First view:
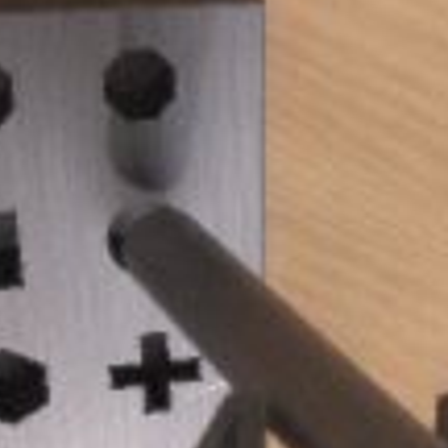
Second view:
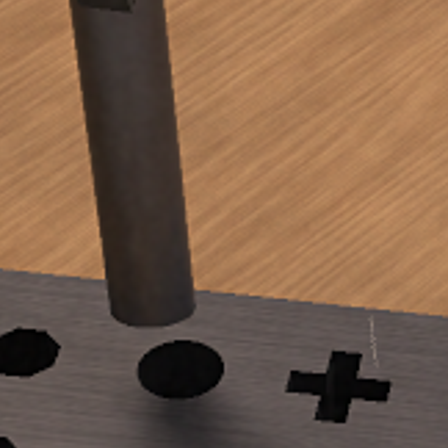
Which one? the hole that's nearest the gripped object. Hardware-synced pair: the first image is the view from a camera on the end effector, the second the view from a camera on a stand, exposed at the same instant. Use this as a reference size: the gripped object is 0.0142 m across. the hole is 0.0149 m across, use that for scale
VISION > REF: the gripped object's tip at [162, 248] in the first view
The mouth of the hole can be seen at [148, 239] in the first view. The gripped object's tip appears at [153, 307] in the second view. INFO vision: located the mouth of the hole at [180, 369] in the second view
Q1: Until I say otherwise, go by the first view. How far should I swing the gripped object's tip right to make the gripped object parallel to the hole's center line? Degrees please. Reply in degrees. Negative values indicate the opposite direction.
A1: 12.7
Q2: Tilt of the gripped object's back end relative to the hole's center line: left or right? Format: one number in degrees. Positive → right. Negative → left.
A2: 12.7
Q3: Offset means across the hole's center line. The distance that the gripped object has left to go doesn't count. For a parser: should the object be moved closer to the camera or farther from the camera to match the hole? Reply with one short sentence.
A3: It should be moved farther from the camera.
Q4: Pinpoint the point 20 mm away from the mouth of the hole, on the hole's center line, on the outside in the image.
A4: [162, 288]
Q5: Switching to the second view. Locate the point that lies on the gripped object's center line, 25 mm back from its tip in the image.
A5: [136, 168]
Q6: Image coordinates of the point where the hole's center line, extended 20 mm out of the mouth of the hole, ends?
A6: [168, 279]
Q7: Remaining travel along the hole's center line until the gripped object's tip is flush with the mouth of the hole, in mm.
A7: 12.4 mm
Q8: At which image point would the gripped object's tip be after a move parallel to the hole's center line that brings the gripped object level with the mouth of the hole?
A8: [161, 362]
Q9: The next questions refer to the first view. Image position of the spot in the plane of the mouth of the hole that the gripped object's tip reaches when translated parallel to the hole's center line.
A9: [154, 219]
